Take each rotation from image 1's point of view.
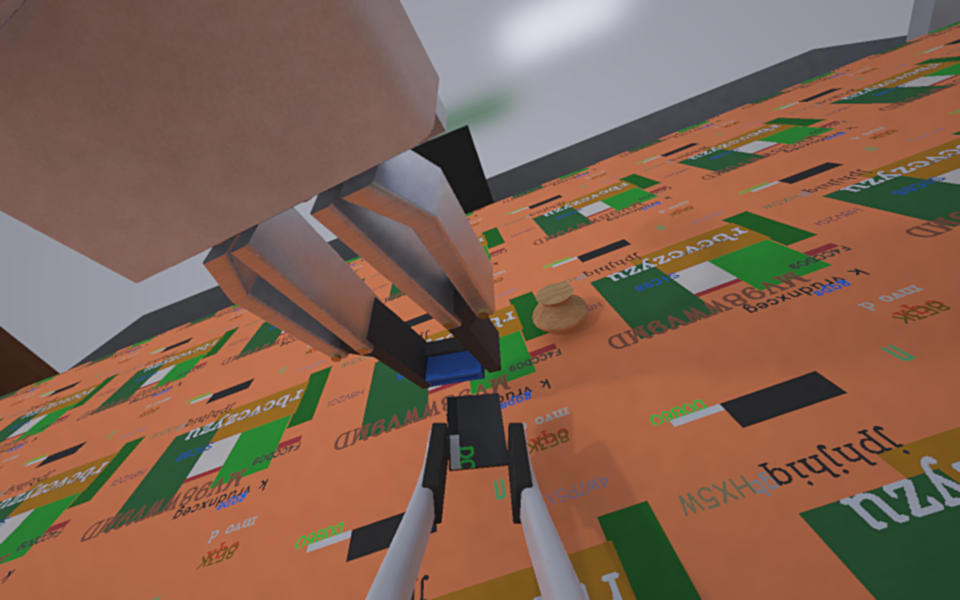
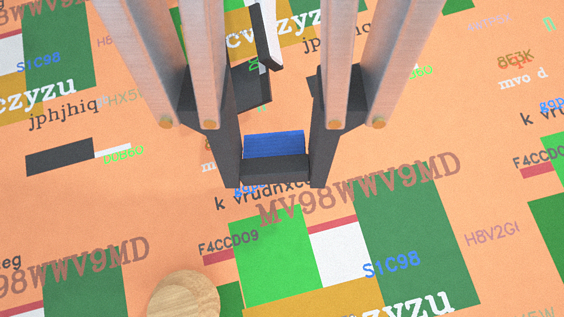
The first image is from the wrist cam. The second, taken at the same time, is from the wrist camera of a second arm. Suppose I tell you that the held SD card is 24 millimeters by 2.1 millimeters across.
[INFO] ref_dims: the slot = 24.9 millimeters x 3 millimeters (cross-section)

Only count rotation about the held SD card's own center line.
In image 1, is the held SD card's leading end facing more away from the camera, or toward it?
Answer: Away
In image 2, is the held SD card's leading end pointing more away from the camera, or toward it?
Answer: Toward
